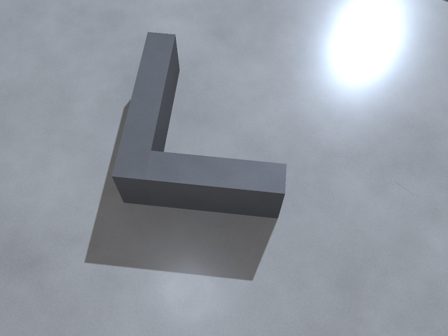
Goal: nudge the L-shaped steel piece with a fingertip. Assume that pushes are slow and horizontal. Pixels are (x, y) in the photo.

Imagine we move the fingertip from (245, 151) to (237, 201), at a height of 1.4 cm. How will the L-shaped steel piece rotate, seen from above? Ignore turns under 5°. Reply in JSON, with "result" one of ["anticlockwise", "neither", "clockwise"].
{"result": "clockwise"}
